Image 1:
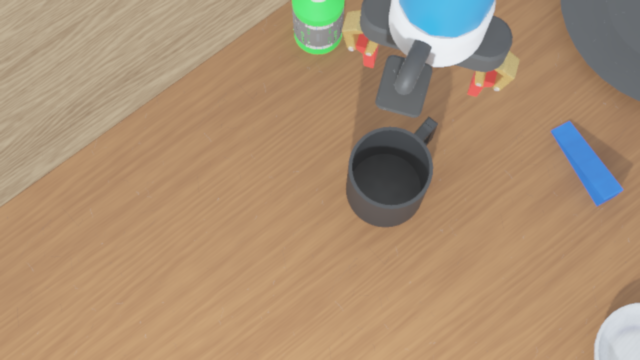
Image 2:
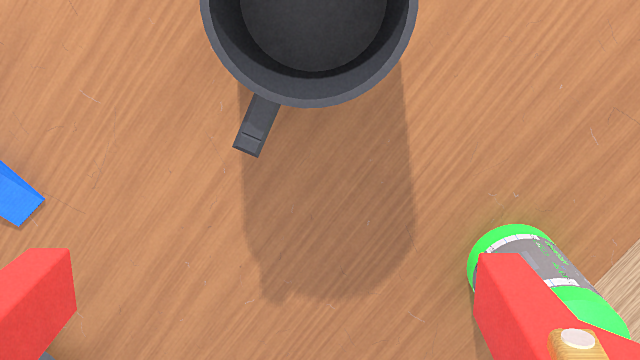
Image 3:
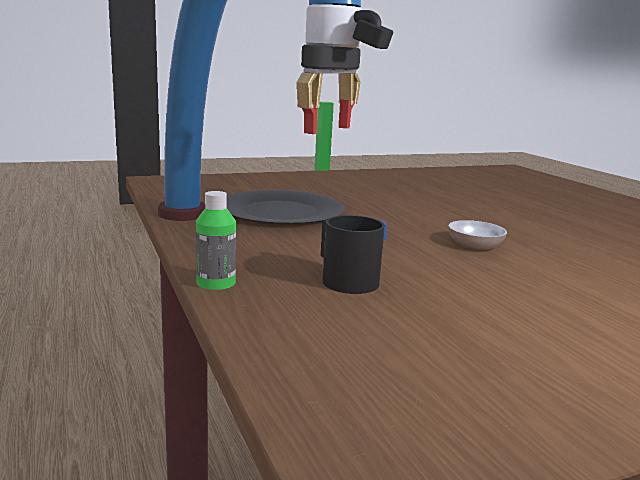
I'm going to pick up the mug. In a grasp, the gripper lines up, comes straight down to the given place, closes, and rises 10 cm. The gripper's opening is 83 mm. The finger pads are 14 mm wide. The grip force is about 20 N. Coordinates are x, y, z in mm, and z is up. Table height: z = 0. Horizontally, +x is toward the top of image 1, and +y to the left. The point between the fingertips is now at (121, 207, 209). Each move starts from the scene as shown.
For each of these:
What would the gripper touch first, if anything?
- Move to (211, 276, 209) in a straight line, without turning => Nothing
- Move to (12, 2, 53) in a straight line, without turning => Nothing
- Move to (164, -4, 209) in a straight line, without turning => Nothing
